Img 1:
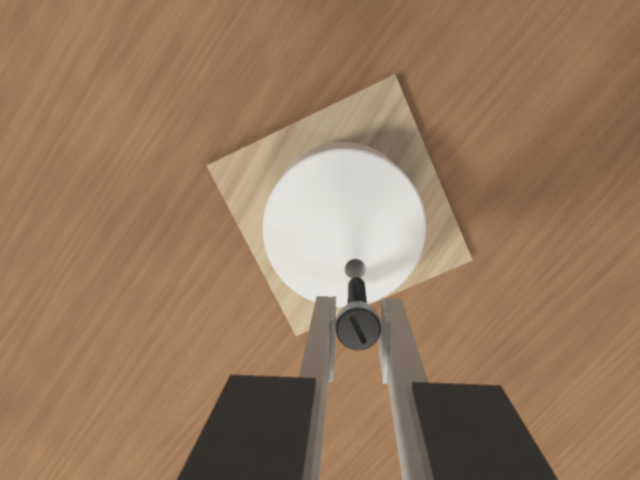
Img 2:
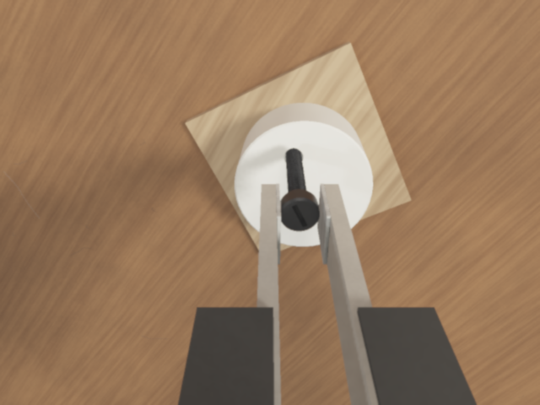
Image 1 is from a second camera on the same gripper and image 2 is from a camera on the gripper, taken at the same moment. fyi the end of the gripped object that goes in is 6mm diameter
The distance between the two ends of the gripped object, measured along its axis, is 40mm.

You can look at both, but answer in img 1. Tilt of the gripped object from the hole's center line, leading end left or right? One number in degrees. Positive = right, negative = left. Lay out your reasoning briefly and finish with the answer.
Leading end at (356, 285)
30 mm back along its center line: (357, 316)
If it were straight, that would be at (362, 323)
The difference has a component of 3.2 px left
At about 3.74 px/mm, that's 3.2 / 3.74 = 0.9 mm
Its tail end leans asin(0.9 / 30) = 2° that way, so its leading end points right
=> 2
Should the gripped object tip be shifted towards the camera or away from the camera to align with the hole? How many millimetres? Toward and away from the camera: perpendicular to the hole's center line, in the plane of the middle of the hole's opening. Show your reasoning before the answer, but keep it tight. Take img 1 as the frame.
Img 1: leading end at (356, 285), hole at (355, 269)
Img 2: leading end at (293, 154), hole at (293, 157)
Let g be the gap along the axis, d the offset away from img 1's camera, and s the offset to the right in img 1
s ≈ -0.4 mm
In img 1 it looks 5.3 mm out along the axis: 0.32 g + 0.95 d = 5.3
In img 2 it looks -0.9 mm out along the axis: 0.36 g - 0.92 d + 0.12 s = -0.9
Solving: g = 6.4 mm, d = 3.4 mm
=> Towards, 3.4 mm
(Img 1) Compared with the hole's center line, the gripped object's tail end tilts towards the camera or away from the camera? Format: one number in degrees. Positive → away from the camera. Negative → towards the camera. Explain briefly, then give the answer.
If it were straight, the gripped object would be seen about 20° from end-on
It's seen about 16° from end-on
Its tail end leans 20 - 16 = 4° towards the camera, so its leading end points away from the camera
=> -4
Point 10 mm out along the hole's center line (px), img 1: (356, 279)
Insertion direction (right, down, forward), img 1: [0.02, -0.26, 0.97]
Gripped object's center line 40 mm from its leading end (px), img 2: (299, 215)
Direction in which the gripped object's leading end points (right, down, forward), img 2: [0.00, -0.52, 0.86]
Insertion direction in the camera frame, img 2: [0.04, -0.45, 0.89]
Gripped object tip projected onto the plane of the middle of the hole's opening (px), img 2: (293, 148)
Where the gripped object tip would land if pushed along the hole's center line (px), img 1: (355, 279)
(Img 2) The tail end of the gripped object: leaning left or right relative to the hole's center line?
Right
